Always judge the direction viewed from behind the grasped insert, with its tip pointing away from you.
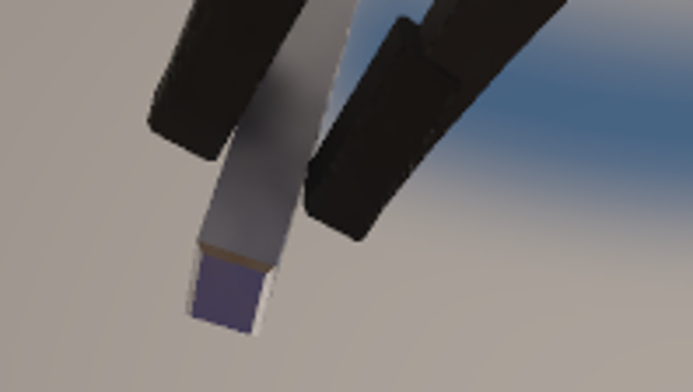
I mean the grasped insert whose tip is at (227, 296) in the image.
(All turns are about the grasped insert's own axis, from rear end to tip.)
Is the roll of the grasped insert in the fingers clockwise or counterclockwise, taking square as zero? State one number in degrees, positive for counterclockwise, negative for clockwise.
-15
